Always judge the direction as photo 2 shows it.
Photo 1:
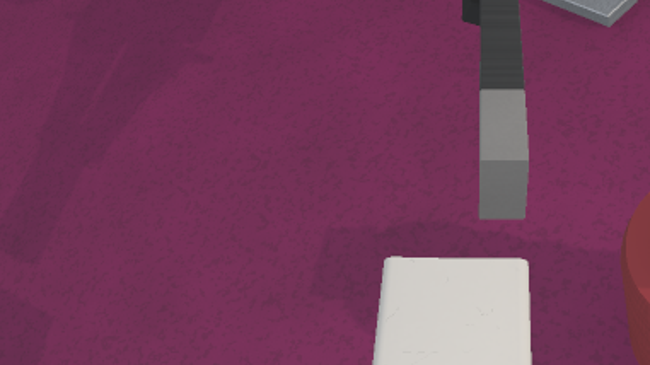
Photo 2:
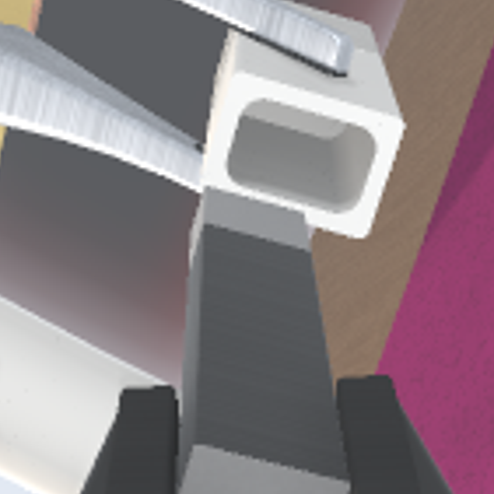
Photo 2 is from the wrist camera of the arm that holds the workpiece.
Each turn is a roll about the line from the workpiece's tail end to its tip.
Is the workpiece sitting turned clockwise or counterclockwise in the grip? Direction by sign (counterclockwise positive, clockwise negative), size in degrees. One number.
-19
